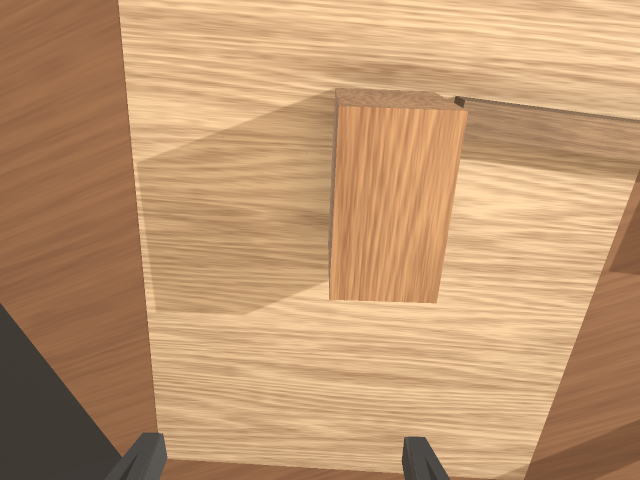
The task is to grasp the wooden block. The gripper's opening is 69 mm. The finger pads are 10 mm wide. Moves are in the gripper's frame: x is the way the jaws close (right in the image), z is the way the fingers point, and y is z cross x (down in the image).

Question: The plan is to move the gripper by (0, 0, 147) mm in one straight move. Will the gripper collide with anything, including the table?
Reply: Yes

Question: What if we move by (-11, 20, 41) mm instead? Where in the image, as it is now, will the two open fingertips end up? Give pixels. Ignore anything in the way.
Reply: (177, 396) and (354, 398)

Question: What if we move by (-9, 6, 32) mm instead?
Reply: (169, 384) and (362, 386)
